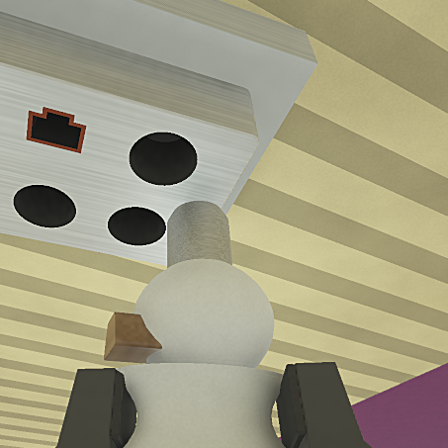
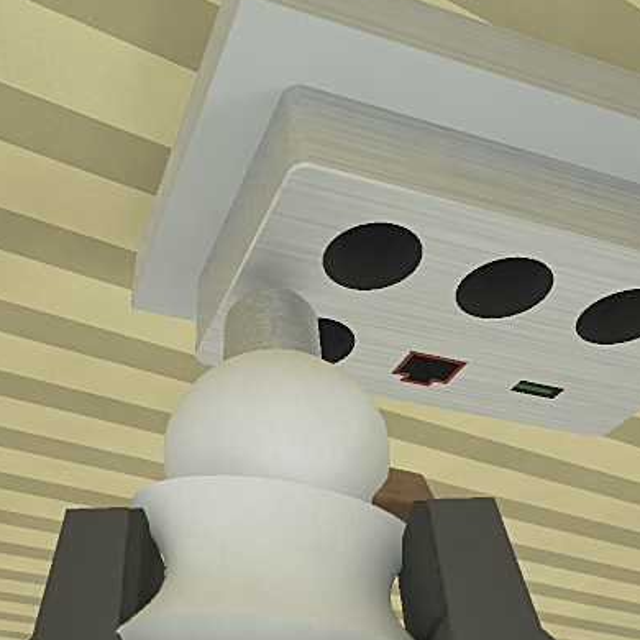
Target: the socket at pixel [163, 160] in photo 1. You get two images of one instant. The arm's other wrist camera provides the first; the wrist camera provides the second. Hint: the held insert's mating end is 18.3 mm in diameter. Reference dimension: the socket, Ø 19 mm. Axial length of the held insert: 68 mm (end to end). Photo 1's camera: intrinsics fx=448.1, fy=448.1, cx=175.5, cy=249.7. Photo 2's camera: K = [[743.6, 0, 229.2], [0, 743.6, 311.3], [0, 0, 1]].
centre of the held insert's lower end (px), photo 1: (197, 215)
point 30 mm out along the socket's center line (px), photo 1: (160, 243)
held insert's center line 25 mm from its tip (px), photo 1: (200, 291)
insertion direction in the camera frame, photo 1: [0.00, -0.78, 0.63]
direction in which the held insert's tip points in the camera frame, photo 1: [-0.01, -0.87, 0.49]
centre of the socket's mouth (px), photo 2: (311, 344)
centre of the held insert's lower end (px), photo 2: (270, 314)
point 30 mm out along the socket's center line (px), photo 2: (322, 468)
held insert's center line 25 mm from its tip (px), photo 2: (274, 411)
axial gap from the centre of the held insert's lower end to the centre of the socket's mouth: 5 mm
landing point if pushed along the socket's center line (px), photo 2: (269, 295)
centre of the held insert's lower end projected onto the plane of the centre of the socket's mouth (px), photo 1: (197, 203)
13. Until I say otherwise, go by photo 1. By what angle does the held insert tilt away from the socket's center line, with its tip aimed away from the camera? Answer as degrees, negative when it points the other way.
-9
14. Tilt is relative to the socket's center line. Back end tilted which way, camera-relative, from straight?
Away from the camera.
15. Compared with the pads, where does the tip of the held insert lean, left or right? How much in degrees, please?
0 degrees
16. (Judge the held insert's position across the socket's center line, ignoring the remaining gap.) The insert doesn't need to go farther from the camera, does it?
No, it doesn't.
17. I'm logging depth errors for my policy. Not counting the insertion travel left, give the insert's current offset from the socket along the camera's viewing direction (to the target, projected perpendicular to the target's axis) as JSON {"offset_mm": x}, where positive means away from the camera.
{"offset_mm": 17}
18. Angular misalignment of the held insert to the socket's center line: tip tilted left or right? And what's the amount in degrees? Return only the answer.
1 degree left
